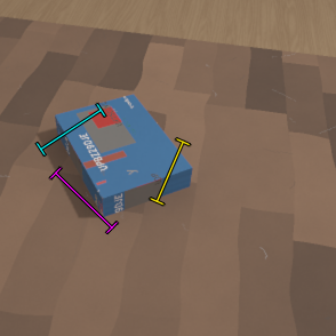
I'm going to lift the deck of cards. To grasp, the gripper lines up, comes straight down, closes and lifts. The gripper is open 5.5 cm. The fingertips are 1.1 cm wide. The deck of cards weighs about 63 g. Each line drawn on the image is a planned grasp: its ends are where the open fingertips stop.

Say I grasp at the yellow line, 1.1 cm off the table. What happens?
It slips out as the fingers close.
